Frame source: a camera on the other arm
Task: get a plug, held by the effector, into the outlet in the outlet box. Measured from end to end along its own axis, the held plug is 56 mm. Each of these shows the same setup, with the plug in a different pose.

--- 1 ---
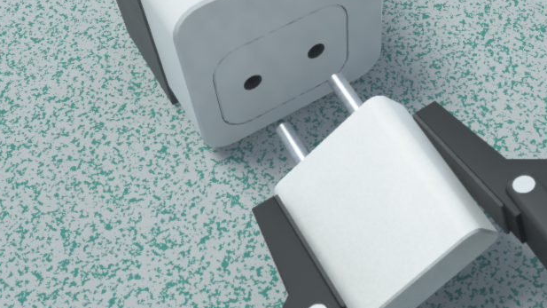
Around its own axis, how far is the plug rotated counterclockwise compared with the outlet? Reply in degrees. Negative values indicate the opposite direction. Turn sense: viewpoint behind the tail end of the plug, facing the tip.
+35

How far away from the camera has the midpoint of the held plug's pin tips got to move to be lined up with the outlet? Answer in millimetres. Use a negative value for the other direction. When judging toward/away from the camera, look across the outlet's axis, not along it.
-2

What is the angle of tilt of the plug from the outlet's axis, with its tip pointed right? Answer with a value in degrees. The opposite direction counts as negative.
+3

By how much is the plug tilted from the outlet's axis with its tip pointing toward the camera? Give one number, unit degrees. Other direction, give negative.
+1
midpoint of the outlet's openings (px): [284, 66]

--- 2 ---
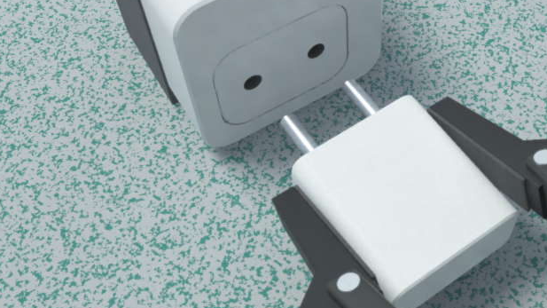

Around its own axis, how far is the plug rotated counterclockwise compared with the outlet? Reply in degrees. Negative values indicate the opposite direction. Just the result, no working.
-1

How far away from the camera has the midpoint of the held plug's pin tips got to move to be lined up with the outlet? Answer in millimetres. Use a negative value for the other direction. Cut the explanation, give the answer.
-4

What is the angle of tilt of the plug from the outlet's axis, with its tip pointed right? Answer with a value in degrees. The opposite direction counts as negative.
-2

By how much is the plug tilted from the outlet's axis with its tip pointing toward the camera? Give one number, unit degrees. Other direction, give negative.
+2
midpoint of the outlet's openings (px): [284, 66]

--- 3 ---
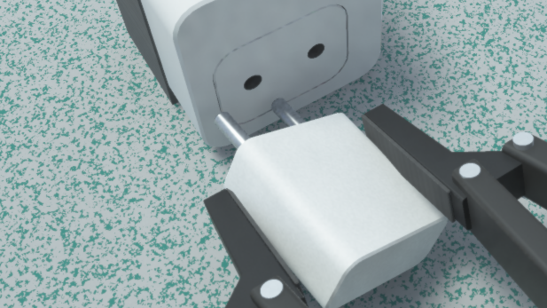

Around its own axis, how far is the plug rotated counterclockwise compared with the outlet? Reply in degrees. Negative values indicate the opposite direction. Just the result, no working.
-29

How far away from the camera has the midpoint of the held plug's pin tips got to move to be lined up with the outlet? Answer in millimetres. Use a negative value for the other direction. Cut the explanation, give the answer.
-3

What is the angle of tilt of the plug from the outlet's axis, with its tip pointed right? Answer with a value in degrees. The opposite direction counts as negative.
-7

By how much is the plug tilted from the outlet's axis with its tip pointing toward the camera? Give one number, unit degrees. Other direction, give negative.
+2
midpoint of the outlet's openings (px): [284, 66]

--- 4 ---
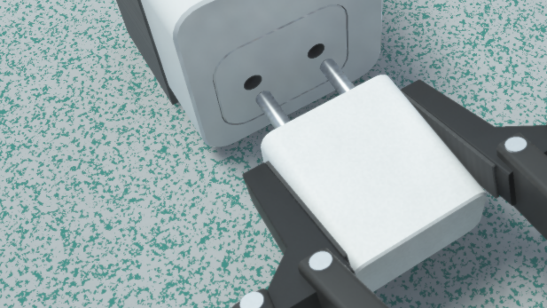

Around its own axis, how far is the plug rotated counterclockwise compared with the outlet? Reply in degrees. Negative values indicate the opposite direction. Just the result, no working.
0

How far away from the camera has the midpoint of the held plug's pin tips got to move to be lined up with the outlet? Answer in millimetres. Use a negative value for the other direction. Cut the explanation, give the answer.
0

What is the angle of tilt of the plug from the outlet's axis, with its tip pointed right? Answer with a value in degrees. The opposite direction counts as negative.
0

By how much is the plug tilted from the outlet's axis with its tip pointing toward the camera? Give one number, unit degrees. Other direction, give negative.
0
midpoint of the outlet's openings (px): [284, 66]
